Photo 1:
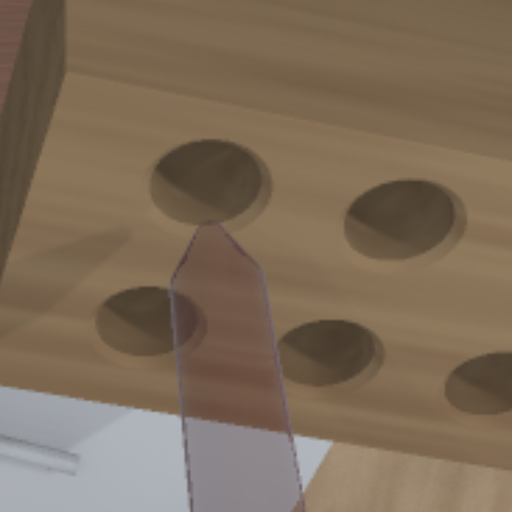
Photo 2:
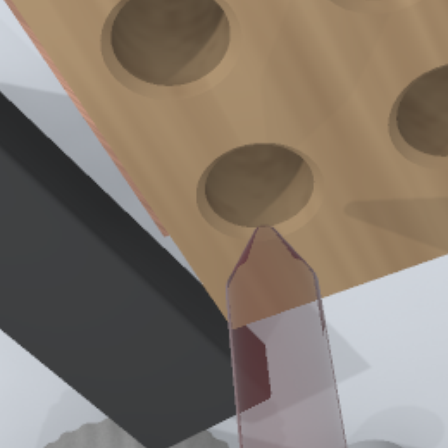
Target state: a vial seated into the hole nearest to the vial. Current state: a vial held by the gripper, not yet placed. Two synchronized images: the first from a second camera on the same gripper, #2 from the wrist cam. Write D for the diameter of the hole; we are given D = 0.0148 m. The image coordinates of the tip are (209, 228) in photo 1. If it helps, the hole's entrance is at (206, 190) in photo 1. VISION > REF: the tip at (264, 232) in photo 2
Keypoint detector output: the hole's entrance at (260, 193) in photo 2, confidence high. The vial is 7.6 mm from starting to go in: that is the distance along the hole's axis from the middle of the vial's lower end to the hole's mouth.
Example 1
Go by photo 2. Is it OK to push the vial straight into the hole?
Yes. It's lined up and straight, so slide it straight in.
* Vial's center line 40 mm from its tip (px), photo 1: (244, 489)
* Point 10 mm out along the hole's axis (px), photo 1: (212, 242)
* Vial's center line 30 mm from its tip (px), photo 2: (288, 412)
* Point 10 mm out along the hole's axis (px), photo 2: (266, 243)
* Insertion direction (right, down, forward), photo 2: [0.01, -0.65, 0.76]
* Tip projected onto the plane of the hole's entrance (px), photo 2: (259, 195)
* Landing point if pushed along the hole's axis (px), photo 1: (204, 189)
